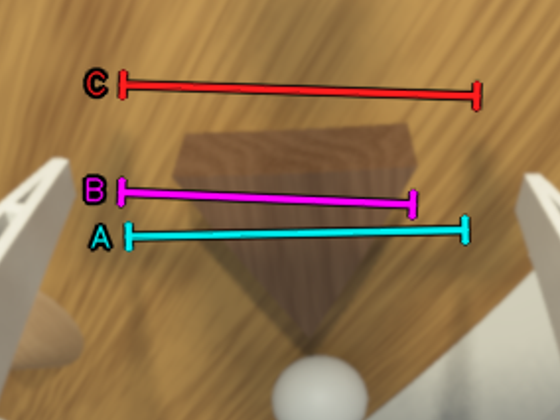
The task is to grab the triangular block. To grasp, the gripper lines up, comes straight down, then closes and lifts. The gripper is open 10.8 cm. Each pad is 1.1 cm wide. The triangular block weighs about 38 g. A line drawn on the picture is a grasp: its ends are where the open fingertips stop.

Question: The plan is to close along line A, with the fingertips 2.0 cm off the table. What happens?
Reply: It's held firmly, and lifts cleanly.
